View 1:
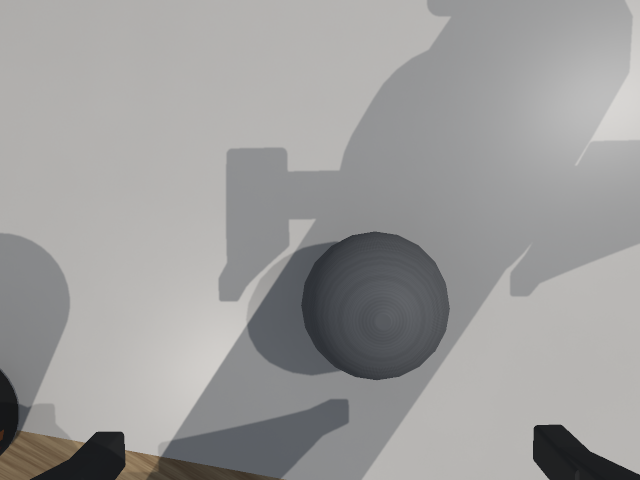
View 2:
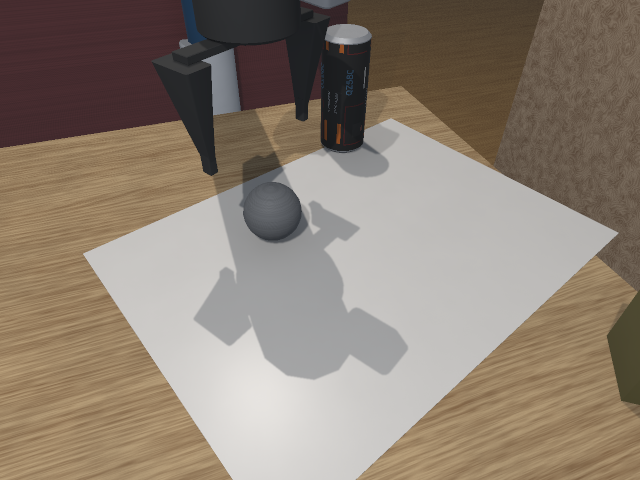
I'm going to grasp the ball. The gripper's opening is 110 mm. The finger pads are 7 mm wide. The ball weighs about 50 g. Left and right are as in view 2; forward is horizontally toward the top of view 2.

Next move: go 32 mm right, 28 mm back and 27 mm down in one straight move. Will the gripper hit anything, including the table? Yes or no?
No
